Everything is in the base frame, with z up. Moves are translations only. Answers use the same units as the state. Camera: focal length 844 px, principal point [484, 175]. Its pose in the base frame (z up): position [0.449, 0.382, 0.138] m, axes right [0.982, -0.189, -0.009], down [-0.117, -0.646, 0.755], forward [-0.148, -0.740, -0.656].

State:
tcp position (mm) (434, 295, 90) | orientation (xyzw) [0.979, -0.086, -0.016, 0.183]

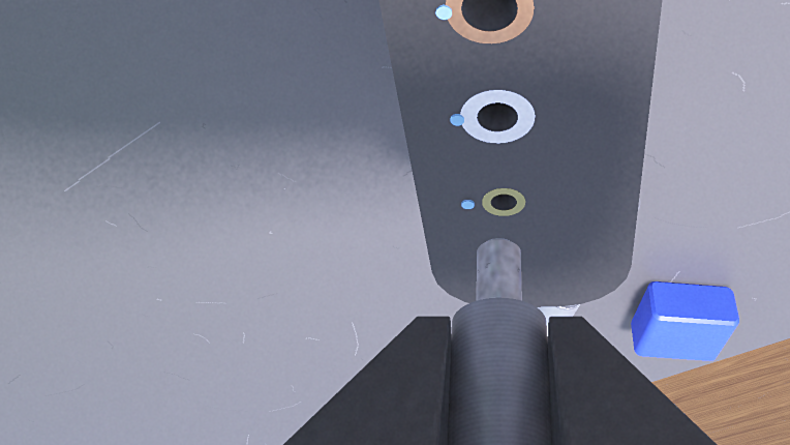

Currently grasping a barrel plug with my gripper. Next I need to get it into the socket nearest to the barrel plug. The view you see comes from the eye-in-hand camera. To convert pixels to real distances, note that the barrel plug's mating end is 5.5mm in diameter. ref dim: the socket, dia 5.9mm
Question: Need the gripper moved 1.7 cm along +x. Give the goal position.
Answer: (451, 295, 90)

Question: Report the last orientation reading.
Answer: [0.979, -0.086, -0.016, 0.183]

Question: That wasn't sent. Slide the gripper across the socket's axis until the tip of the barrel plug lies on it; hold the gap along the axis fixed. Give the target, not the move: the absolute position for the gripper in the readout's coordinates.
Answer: (434, 295, 90)
